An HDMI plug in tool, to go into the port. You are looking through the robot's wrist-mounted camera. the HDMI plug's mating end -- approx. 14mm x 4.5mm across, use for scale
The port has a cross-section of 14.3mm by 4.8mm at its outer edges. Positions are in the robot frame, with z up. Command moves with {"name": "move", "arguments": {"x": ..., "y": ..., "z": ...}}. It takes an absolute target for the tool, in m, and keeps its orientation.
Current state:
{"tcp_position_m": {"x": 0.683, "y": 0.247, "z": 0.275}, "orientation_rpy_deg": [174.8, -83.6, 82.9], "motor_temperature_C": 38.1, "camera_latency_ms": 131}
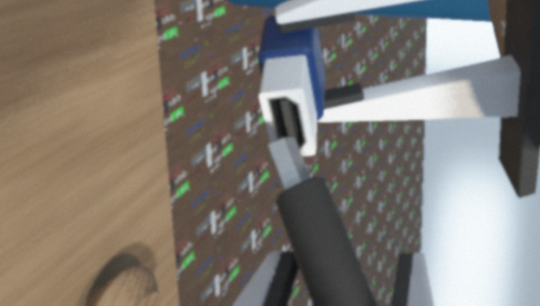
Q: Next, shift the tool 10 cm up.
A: {"name": "move", "arguments": {"x": 0.683, "y": 0.247, "z": 0.375}}
